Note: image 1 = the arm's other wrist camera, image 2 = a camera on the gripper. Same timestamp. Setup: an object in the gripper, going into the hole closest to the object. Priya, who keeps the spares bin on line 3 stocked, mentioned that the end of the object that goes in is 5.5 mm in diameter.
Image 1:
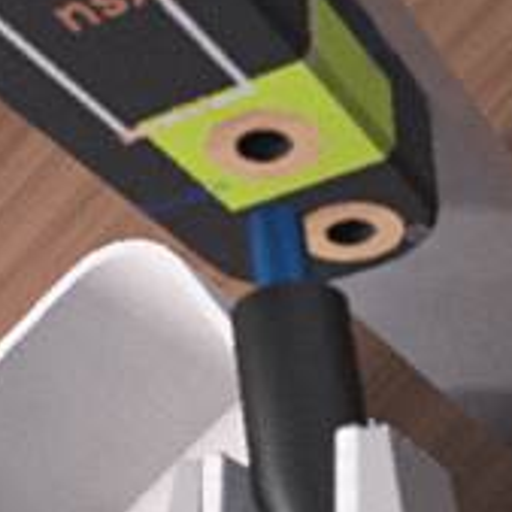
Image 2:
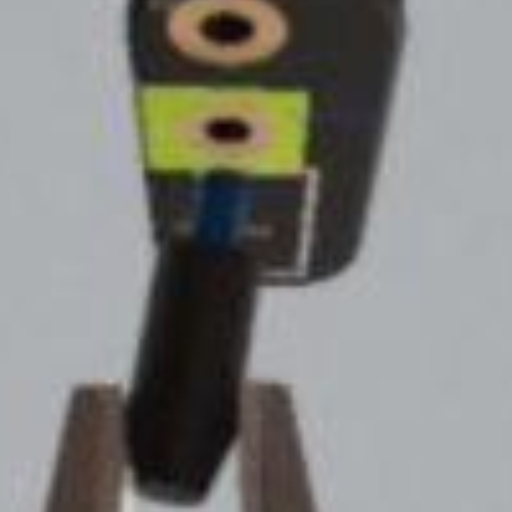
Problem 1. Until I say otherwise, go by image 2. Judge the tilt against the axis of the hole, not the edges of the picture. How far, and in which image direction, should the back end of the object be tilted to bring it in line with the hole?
5° to the right
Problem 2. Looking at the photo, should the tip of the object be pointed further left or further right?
It should be pointed further left.
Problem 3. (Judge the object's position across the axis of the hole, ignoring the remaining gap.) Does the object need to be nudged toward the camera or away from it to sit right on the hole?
Away from it
